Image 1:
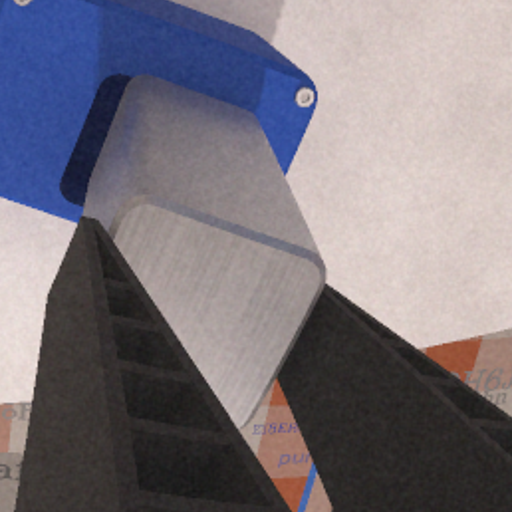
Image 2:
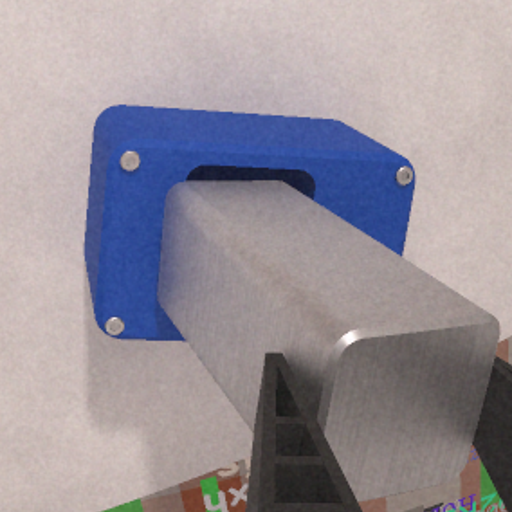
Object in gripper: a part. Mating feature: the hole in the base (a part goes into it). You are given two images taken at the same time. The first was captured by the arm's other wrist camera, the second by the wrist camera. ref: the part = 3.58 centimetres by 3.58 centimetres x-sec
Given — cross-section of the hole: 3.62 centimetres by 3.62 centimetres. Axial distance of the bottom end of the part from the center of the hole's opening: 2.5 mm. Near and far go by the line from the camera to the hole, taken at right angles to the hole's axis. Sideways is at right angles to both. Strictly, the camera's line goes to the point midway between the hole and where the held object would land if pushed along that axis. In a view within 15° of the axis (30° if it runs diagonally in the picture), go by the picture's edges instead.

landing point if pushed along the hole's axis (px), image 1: (171, 154)

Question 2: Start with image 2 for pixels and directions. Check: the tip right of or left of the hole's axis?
left

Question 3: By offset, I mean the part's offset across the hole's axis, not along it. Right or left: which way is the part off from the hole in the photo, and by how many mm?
Left, 6 mm
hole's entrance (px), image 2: (245, 232)

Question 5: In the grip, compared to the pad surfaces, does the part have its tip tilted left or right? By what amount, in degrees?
left, 15°
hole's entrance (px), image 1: (145, 156)
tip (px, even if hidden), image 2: (224, 244)
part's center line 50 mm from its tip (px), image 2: (306, 321)

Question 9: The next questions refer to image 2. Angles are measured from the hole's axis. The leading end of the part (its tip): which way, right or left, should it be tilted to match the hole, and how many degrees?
Right, 8°
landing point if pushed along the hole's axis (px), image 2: (222, 241)

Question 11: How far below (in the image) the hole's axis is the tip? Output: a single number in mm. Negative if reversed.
+2
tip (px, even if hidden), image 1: (173, 157)
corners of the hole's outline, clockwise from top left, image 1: (106, 67), (236, 114), (180, 239), (53, 196)
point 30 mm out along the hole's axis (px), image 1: (163, 201)
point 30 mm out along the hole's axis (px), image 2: (276, 272)
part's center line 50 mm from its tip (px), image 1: (180, 230)
